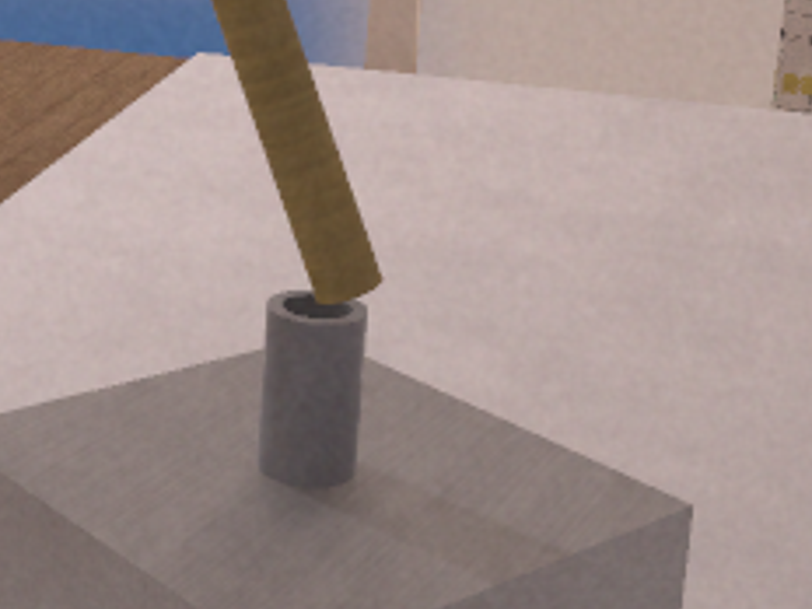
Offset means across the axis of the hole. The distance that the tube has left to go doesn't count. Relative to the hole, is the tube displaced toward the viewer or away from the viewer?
Toward the viewer
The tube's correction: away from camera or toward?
Away from the camera.
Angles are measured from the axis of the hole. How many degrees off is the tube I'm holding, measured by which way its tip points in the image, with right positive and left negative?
23°
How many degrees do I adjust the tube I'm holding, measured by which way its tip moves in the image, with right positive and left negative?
-23°
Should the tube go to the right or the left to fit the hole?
It should go to the left.
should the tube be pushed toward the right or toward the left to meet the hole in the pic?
toward the left
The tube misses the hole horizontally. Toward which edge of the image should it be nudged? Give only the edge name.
left
